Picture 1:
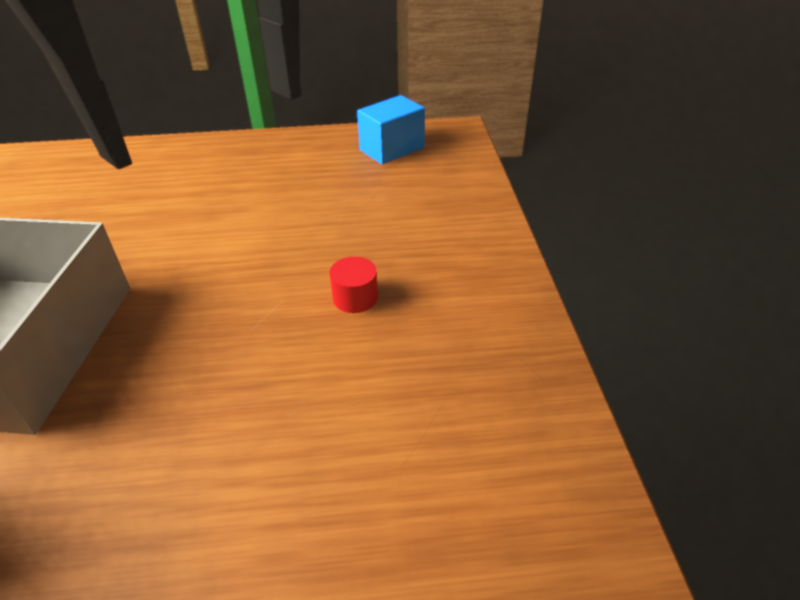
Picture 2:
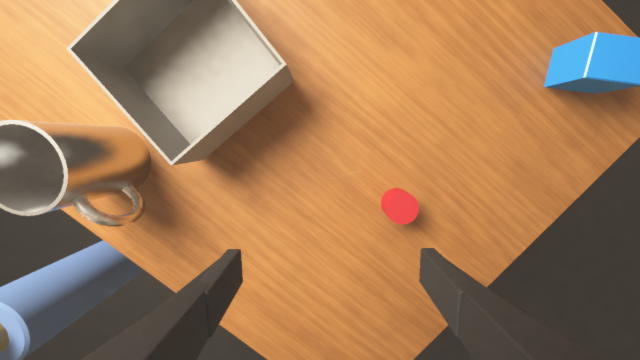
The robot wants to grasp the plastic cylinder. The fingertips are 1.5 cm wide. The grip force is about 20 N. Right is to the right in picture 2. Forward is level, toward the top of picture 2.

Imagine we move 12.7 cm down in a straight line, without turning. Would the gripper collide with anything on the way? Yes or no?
No
